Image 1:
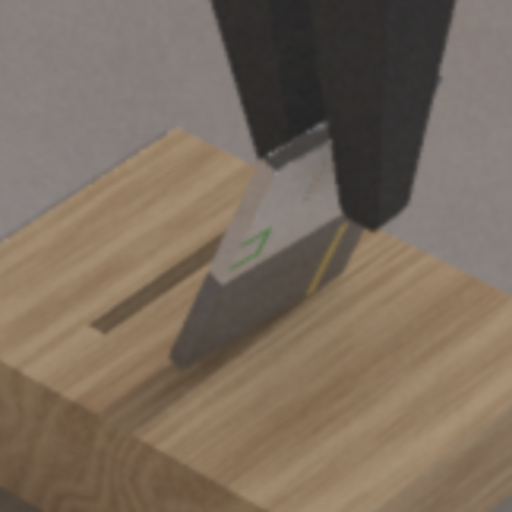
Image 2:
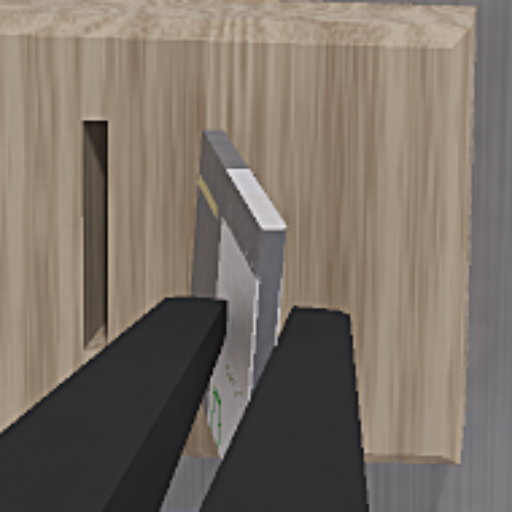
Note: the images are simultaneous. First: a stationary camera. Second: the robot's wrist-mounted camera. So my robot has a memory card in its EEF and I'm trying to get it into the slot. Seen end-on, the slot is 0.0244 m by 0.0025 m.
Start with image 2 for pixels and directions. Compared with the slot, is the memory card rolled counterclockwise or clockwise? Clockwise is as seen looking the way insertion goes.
Clockwise
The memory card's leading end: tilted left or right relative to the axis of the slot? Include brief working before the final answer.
Leading end at (204, 243)
30 mm back along its center line: (258, 360)
If it were straight, that would be at (120, 364)
The difference has a component of 132.0 px right
At about 12.2 px/mm, that's 132.0 / 12.2 = 10.8 mm
Its rear end leans asin(10.8 / 30) = 21° that way, so its leading end points left
Answer: Left
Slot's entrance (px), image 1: (174, 276)
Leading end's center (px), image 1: (255, 315)
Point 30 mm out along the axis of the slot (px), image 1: (176, 32)
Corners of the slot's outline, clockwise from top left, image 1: (86, 324), (240, 220), (258, 229), (105, 334)
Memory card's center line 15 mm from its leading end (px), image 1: (300, 225)
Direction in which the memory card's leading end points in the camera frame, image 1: [-0.25, 0.56, 0.79]
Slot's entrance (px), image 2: (95, 236)
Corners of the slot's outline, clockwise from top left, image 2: (82, 119), (107, 120), (107, 351), (83, 350)
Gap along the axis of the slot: 0.7 mm
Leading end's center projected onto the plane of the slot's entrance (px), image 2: (205, 241)
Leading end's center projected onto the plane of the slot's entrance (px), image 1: (255, 321)
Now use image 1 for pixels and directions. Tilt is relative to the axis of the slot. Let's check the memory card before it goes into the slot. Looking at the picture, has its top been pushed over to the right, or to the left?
Right
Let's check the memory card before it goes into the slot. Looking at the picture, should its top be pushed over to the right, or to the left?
Left
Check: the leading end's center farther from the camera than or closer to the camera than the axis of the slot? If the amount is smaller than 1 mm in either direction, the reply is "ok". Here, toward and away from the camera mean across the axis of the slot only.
Closer
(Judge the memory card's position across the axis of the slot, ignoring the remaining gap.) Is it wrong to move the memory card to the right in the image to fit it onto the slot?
Yes
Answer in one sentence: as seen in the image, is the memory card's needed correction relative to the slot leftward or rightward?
Its needed correction is leftward.
